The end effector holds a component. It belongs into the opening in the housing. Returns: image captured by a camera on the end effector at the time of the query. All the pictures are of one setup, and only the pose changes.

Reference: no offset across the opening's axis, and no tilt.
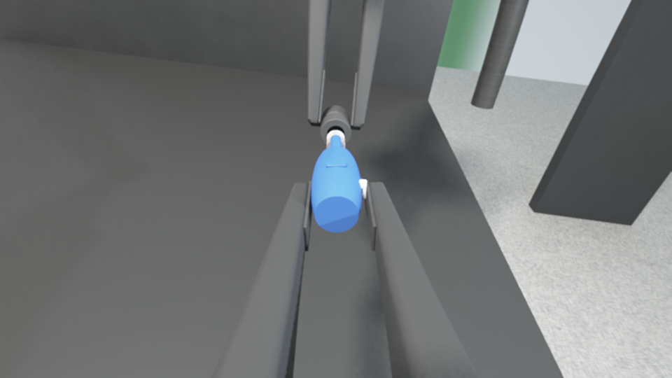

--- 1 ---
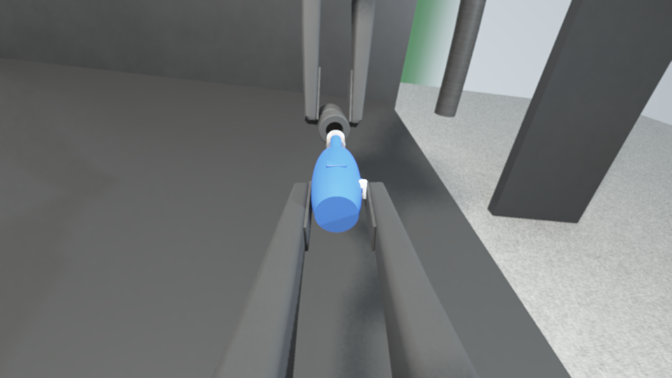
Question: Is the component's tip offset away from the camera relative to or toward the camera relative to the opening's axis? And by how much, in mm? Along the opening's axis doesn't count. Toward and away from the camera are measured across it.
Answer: away, 2 mm
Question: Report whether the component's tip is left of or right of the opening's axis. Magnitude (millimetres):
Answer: left, 1 mm
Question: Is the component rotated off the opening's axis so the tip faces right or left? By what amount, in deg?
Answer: right, 7°
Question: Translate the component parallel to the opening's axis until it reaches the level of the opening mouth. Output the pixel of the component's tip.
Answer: (334, 134)
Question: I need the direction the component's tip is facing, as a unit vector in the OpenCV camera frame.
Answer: [-0.01, -0.52, 0.86]
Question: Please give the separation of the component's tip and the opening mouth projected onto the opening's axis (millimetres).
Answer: 6 mm

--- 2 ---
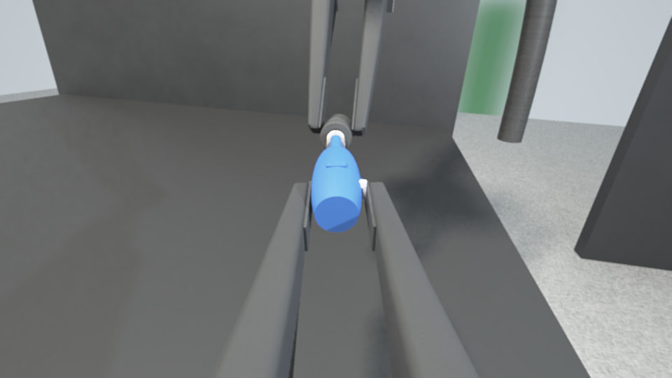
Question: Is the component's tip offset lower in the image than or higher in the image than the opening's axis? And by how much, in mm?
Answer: 0 mm
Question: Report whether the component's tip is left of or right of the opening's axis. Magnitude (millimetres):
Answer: 0 mm
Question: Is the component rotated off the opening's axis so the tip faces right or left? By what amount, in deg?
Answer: left, 5°
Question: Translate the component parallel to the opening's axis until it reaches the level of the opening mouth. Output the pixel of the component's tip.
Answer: (335, 137)
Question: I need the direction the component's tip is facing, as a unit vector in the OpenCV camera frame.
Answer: [-0.01, -0.52, 0.86]
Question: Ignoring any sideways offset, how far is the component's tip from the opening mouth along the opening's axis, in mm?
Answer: Can't tell exactly when looking along the axis: roughly 0 to 14 mm. A side view would settle it.
